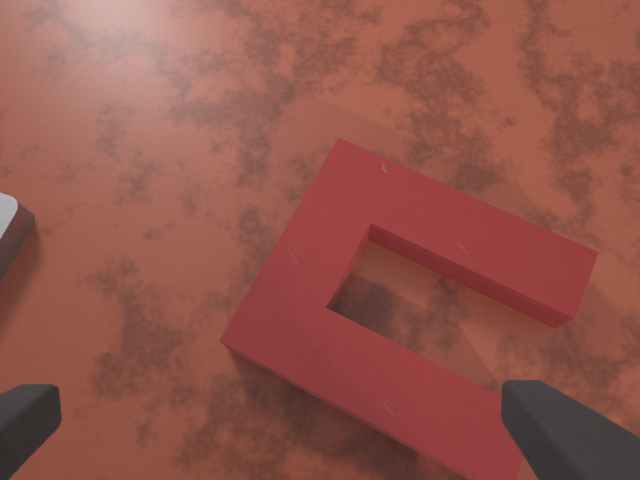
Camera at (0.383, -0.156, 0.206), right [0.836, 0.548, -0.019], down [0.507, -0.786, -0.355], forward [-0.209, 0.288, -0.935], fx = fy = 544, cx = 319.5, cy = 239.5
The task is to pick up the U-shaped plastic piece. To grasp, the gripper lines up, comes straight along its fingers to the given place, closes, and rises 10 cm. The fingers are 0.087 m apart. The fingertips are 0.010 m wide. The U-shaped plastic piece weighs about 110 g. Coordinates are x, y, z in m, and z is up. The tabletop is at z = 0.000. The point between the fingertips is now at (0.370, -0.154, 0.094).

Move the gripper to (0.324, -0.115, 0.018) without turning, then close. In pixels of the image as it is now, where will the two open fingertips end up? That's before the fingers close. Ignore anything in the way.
(137, 255) and (374, 252)

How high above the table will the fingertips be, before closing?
0.018 m

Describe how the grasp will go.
It slips out of the fingers as they lift.
